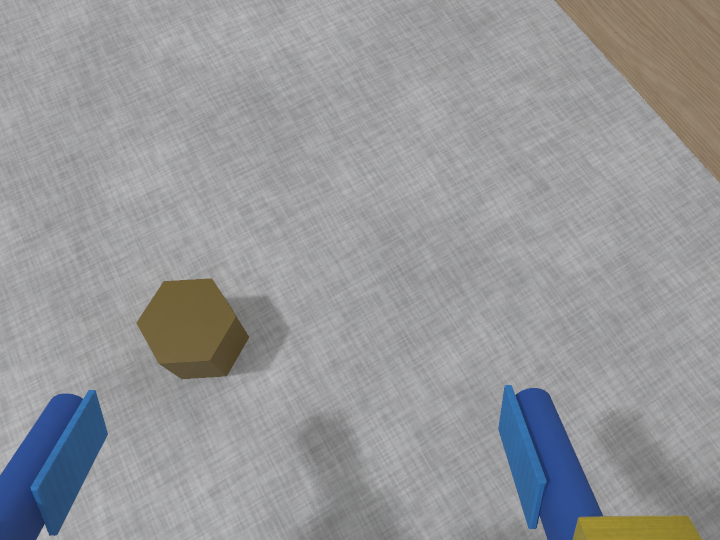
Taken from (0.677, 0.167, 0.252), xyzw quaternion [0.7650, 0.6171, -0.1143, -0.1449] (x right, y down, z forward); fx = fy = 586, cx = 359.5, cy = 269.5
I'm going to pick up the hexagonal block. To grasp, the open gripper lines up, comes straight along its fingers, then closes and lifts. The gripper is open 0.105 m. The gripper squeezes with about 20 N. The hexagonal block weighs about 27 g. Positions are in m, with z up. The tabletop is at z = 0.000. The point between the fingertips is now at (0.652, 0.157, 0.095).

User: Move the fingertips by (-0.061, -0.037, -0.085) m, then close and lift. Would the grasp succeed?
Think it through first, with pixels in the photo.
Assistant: Open fingertips: (87, 316) and (331, 313)
Their height above the table: 0.010 m
Way in: clear.
The fingers overlap it by 0.033 m from their tips.
Width at the pads: 0.038 m
Once gripped, the pads press on it head-on.
Weight: about 27 g
Center of mass: (196, 330)
The pads can hold that.
Answer: Yes
